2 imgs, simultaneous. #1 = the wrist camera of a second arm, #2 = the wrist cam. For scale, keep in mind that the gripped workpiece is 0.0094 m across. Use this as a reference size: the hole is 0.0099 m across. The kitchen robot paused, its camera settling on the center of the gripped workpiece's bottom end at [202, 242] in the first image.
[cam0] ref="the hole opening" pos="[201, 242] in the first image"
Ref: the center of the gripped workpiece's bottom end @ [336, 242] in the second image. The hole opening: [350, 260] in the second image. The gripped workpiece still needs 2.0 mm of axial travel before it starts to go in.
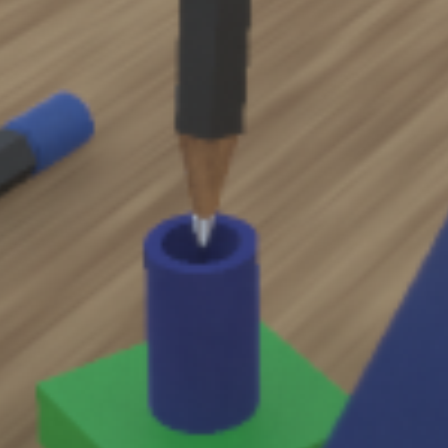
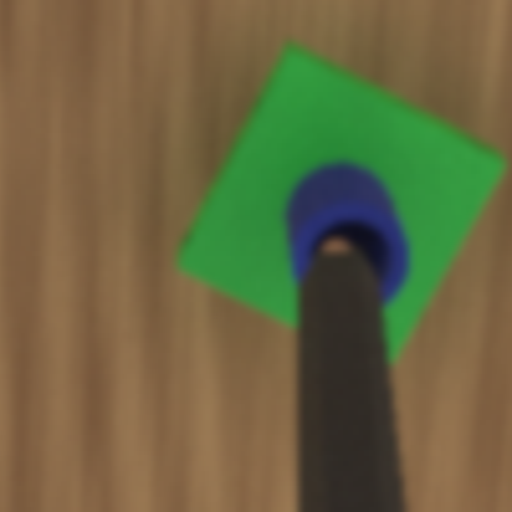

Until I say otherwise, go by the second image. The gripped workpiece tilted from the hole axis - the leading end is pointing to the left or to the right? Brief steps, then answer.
Leading end at [336, 242]
50 mm back along its center line: [345, 393]
If it were straight, that would be at [363, 362]
The difference has a component of 17.3 px to the left
At about 10.29 px/mm, that's 17.3 / 10.29 = 1.7 mm
Its rear end leans asin(1.7 / 50) = 2° that way, so its leading end points to the right
Answer: Right

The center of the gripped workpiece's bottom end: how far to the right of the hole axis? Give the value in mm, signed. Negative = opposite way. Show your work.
Leading end at [336, 242], hole at [350, 260]
Gap along the axis ≈ 2.0 mm
Pushed straight in, it lands at [335, 238]
Its miss has a component of 15.8 px to the left
Scale that way ≈ 8.43 px/mm
Offset = 15.8 / 8.43 = 1.9 mm
Answer: -1.9

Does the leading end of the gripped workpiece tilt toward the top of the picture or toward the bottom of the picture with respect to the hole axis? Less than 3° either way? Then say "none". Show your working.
Leading end at [336, 242]
50 mm back along its center line: [345, 393]
If it were straight, that would be at [363, 362]
The difference has a component of 31.6 px toward the bottom of the picture
At about 9.88 px/mm, that's 31.6 / 9.88 = 3.2 mm
Its rear end leans asin(3.2 / 50) = 4° that way, so its leading end points toward the top of the picture
Answer: Up
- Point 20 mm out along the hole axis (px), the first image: [198, 100]
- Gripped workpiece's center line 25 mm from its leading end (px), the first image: [212, 57]
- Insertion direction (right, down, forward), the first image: [-0.03, 0.92, 0.38]
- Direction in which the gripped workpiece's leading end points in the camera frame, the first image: [-0.09, 0.94, 0.34]
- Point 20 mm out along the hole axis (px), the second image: [361, 304]
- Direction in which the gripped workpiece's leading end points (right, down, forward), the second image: [0.06, -0.42, 0.90]
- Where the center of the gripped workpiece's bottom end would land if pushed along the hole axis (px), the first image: [202, 256]
